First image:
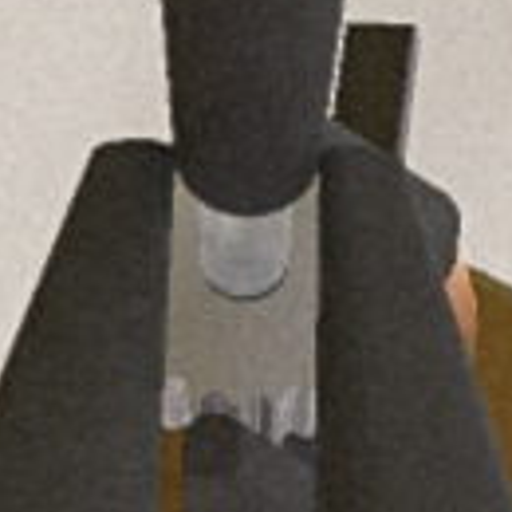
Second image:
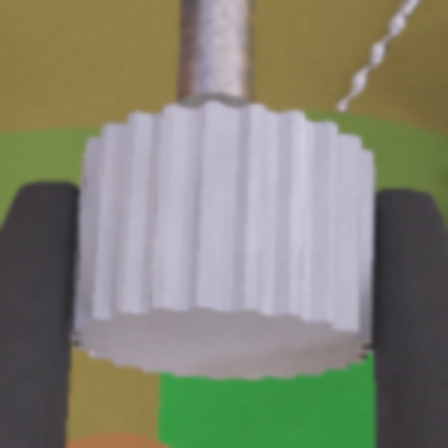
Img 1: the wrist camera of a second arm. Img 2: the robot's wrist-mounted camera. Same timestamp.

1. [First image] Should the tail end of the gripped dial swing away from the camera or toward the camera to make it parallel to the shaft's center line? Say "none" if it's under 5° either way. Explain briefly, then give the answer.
Leading end at (245, 261)
10 mm back along its center line: (245, 293)
If it were straight, that would be at (244, 292)
The difference has a component of 1.7 px toward the camera
At about 8.89 px/mm, that's 1.7 / 8.89 = 0.2 mm
Its tail end leans asin(0.2 / 10) = 1° that way, so its leading end points away from the camera
So: none
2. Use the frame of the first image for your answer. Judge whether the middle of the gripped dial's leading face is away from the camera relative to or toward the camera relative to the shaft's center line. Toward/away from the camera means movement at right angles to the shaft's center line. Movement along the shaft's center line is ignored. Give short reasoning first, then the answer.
The first image: leading end at (245, 261), shaft at (244, 255)
The second image: leading end at (228, 164), shaft at (215, 109)
Let g be the gap along the axis, d the offset away from the first image's camera, and s the offset to the right in the first image
s ≈ 0.2 mm
In the first image it looks 0.6 mm out along the axis: 0.33 g - 0.94 d = 0.6
In the second image it looks 5.7 mm out along the axis: 0.91 g + 0.05 d - 0.4 s = 5.7
Solving: g = 6.3 mm, d = 1.6 mm
So: away
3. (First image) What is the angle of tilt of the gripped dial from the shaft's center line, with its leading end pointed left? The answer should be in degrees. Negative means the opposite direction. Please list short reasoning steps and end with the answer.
Leading end at (245, 261)
10 mm back along its center line: (245, 293)
If it were straight, that would be at (244, 292)
The difference has a component of 1.4 px right
At about 9.36 px/mm, that's 1.4 / 9.36 = 0.1 mm
Its tail end leans asin(0.1 / 10) = 1° that way, so its leading end points left
So: +1
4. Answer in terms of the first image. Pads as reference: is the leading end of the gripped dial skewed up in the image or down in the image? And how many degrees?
up, 1°
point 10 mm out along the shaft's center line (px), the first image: (243, 287)
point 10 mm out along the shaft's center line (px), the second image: (212, 198)
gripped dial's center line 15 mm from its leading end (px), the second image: (223, 304)
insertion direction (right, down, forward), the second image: [0.03, -0.97, 0.26]
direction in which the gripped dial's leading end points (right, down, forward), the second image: [0.04, -0.96, 0.27]
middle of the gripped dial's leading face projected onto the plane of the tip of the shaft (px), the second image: (230, 109)
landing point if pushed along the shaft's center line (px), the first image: (246, 240)
